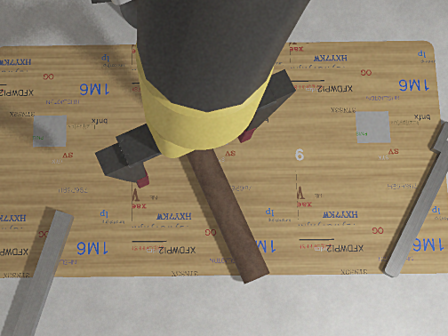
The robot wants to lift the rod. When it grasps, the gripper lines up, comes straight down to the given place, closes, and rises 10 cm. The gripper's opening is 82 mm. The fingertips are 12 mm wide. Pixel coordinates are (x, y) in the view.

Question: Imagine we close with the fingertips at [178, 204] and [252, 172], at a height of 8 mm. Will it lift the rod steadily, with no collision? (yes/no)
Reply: yes
